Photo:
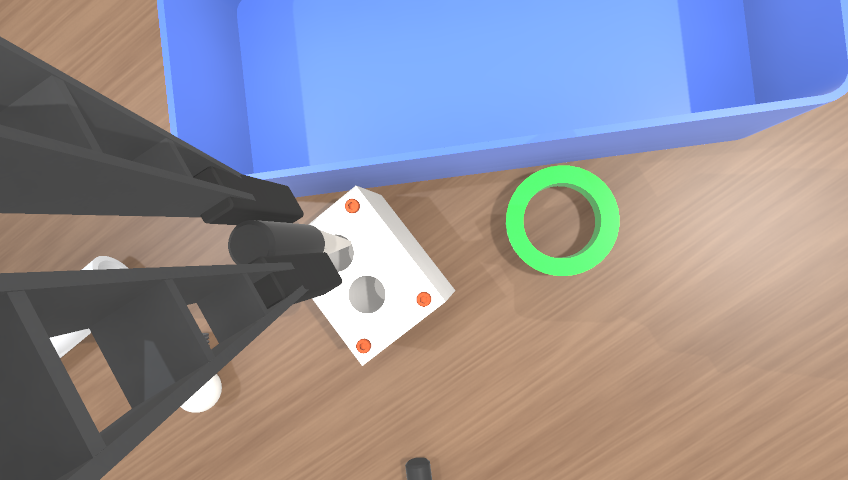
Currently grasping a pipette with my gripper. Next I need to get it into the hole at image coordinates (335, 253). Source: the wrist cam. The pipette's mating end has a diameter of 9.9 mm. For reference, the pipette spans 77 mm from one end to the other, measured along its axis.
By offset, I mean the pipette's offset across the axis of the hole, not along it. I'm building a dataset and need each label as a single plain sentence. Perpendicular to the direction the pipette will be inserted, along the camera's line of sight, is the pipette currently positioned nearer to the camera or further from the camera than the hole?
It is positioned nearer to the camera.
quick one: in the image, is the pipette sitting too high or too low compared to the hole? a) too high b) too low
a
